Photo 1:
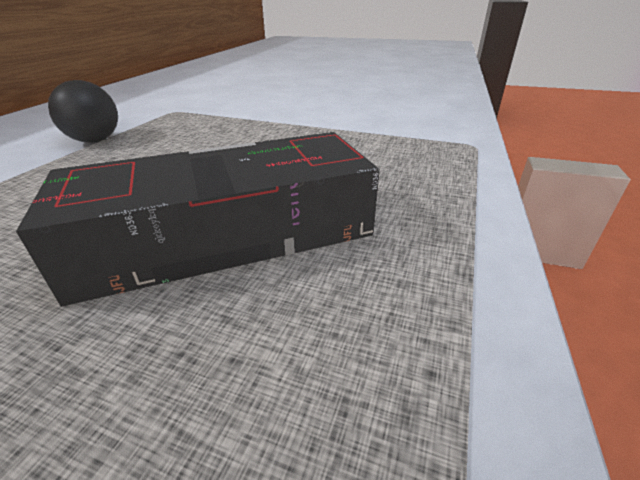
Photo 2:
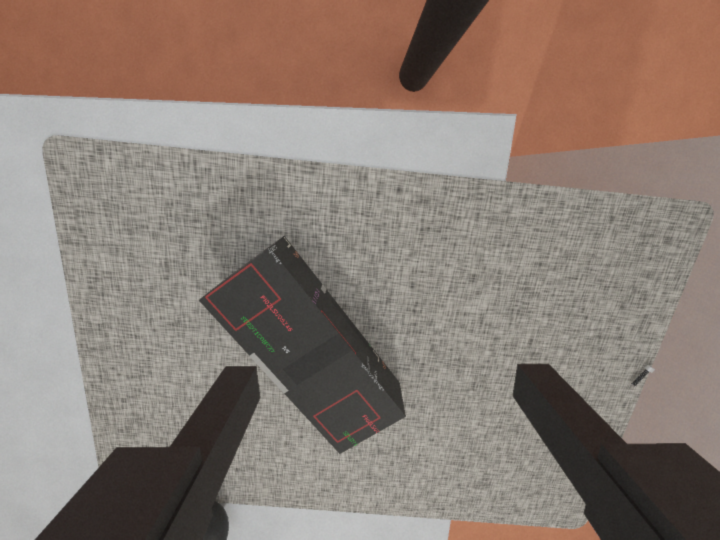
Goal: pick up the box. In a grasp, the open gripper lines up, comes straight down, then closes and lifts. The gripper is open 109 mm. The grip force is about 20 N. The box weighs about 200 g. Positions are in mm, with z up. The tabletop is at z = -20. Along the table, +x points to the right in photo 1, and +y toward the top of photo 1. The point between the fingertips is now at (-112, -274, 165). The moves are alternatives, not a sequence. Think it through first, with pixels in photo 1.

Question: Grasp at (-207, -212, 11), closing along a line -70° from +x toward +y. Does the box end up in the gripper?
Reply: Open fingertips: (161, 173) and (161, 255)
Their height above the table: 31 mm
Way in: clear.
The fingers overlap it by 21 mm from their tips.
Width at the pads: 77 mm
Once gripped, the pads press on it head-on.
Weight: about 200 g
Center of mass: (220, 204), 38 mm horizontally from the middle of where it's gripped
The pads can hold that.
Answer: Yes

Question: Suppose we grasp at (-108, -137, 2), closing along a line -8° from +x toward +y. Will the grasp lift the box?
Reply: Open fingertips: (251, 167) and (380, 174)
Their height above the table: 22 mm
Way in: clear.
The fingers overlap it by 30 mm from their tips.
They meet a corner or a slope.
That's too steep for friction to hold.
Answer: No.

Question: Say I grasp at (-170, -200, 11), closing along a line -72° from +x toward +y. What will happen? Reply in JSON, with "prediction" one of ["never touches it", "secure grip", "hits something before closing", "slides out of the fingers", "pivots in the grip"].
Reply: Open fingertips: (215, 167) and (231, 242)
Their height above the table: 31 mm
Way in: clear.
The fingers overlap it by 21 mm from their tips.
Width at the pads: 77 mm
Once gripped, the pads press on it head-on.
Weight: about 200 g
Center of mass: (220, 204), 2 mm horizontally from the middle of where it's gripped
The pads can hold that.
Answer: {"prediction": "secure grip"}

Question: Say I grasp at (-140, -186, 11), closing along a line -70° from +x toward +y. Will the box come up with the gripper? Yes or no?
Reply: Open fingertips: (252, 160) and (289, 228)
Their height above the table: 31 mm
Way in: clear.
The fingers overlap it by 21 mm from their tips.
Width at the pads: 77 mm
Once gripped, the pads press on it head-on.
Weight: about 200 g
Center of mass: (220, 204), 34 mm horizontally from the middle of where it's gripped
The pads can hold that.
Answer: Yes

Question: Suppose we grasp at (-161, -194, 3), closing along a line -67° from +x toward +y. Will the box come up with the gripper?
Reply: Open fingertips: (224, 174) and (258, 247)
Their height above the table: 23 mm
Way in: clear.
The fingers overlap it by 30 mm from their tips.
Width at the pads: 77 mm
Once gripped, the pads press on it head-on.
Weight: about 200 g
Center of mass: (220, 204), 12 mm horizontally from the middle of where it's gripped
The pads can hold that.
Answer: Yes.
